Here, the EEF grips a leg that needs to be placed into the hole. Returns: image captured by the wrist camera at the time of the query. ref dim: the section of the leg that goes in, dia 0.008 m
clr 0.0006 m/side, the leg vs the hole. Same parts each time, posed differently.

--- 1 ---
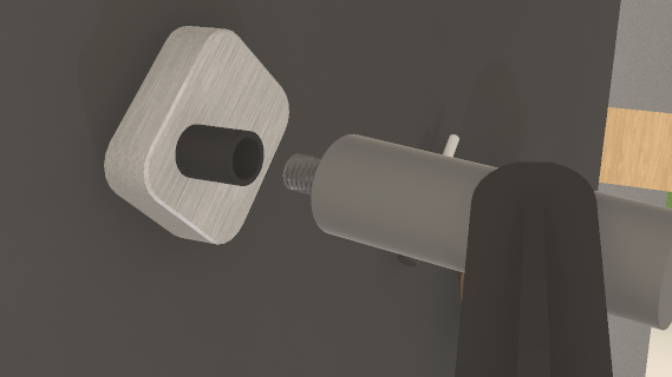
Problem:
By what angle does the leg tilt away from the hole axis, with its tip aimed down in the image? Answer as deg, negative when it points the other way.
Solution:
-5
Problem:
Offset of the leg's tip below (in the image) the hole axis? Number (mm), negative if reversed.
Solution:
1.2
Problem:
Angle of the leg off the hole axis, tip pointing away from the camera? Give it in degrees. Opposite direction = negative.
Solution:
4
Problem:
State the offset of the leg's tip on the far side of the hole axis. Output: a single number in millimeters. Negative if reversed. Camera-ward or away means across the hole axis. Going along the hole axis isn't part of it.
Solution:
1.1
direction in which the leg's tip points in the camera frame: [-0.89, -0.19, 0.42]

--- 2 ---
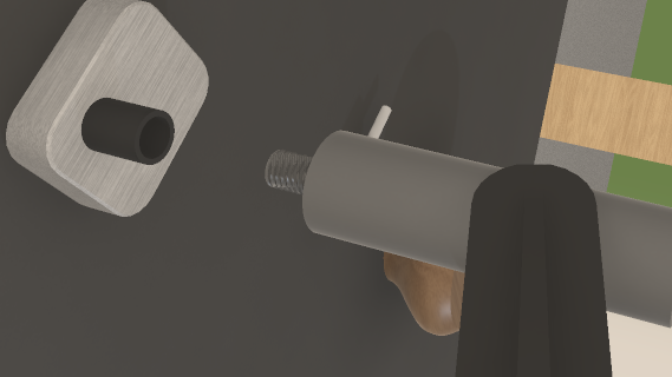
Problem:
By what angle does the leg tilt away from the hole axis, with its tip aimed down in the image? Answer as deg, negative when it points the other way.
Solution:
0
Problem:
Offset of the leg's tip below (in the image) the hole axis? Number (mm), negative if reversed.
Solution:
0.0
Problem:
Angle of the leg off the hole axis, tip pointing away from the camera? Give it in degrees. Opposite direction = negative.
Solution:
0
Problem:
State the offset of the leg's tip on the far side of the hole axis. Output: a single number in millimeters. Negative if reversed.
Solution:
0.0
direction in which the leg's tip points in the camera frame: [-0.93, -0.21, 0.29]

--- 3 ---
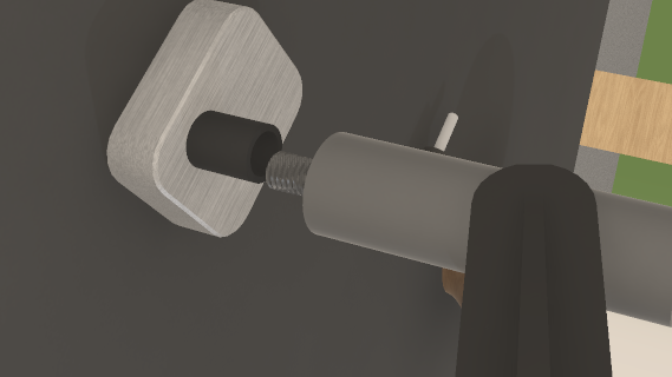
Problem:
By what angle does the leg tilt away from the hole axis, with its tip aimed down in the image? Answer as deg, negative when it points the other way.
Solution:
0
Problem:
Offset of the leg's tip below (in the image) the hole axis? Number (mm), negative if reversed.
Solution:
2.5
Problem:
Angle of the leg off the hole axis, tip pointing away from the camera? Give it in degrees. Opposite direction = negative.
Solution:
0
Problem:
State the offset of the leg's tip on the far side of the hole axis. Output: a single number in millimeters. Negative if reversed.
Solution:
5.4
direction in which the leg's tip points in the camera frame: [-0.93, -0.20, 0.30]

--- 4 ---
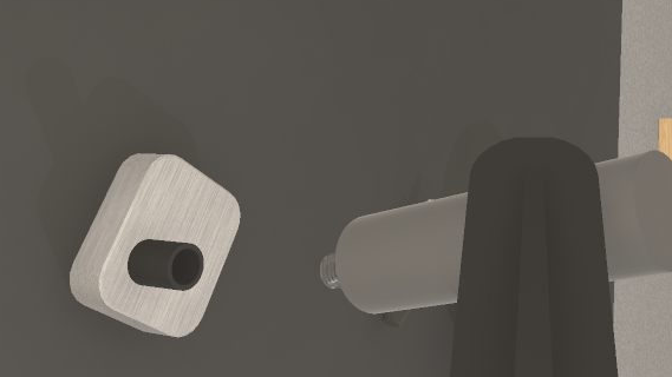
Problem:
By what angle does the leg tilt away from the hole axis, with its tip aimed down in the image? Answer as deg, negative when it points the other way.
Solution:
11
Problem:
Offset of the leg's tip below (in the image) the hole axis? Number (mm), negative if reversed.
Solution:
-2.8
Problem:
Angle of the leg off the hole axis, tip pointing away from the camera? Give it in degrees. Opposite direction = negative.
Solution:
14
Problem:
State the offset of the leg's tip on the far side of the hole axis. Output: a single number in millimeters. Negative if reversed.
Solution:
-5.4
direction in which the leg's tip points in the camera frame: [-0.78, 0.21, 0.59]

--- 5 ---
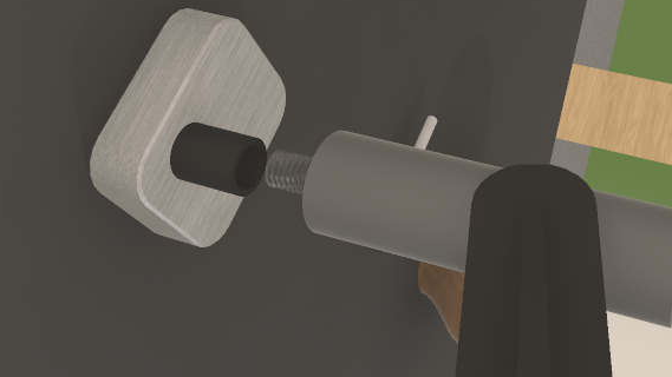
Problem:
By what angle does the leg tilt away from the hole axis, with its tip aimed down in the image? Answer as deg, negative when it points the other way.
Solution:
1
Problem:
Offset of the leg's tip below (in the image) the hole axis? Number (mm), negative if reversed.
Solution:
-1.2
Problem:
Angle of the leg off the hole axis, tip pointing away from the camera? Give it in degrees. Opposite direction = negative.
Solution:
2
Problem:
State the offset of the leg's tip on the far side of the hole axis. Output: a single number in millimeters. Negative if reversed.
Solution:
5.2
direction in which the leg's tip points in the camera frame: [-0.93, -0.21, 0.29]

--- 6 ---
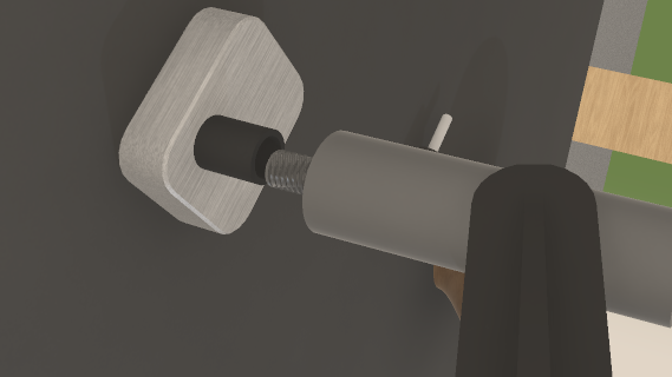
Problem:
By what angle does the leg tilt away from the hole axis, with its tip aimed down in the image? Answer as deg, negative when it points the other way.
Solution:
1
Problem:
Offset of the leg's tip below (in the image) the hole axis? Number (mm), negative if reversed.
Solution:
1.7
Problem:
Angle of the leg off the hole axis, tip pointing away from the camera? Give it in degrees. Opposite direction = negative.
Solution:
1
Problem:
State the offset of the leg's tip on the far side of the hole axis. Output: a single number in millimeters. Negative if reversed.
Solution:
-3.6
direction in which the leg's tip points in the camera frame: [-0.93, -0.21, 0.29]
